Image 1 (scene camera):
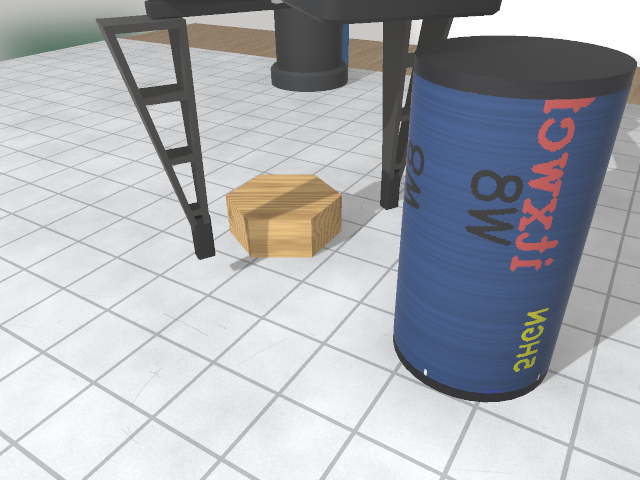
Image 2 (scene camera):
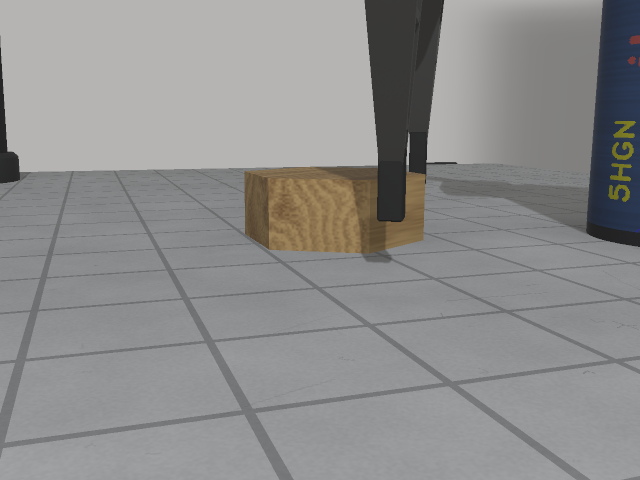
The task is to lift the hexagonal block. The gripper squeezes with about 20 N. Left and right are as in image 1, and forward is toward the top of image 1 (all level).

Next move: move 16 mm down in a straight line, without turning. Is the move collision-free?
No.
